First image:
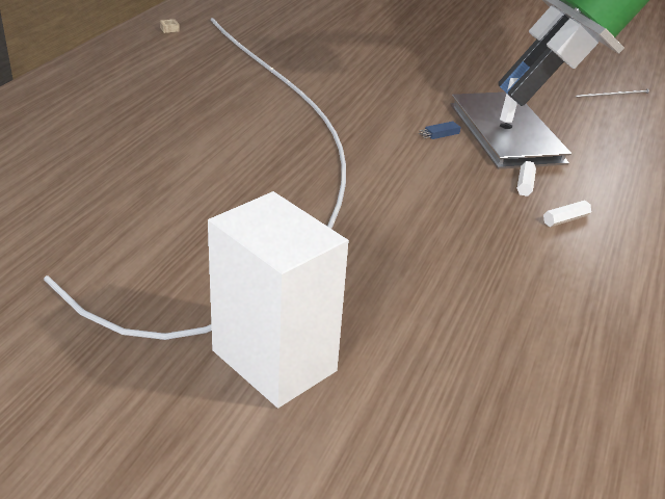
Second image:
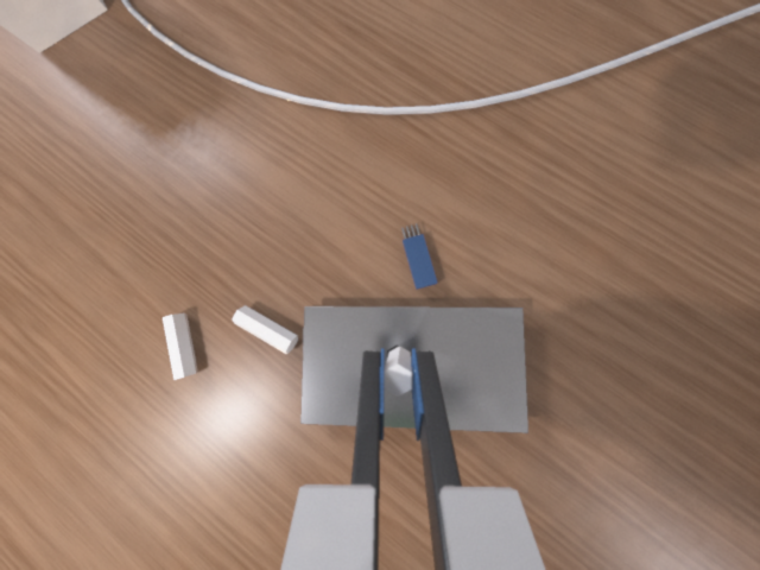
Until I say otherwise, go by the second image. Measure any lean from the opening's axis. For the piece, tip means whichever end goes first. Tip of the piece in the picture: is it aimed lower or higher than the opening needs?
higher

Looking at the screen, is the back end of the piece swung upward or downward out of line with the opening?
downward

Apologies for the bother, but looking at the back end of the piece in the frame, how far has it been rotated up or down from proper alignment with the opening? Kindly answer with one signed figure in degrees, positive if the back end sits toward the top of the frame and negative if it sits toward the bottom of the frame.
-2.4°

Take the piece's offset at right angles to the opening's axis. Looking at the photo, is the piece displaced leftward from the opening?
No

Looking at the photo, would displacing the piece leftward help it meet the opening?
Yes

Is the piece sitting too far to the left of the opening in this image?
No

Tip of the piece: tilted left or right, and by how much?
Right by 1.6°

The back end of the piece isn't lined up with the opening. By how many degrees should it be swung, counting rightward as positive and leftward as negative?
+1.6°

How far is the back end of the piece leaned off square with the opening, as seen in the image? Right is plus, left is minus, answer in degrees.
-1.6°
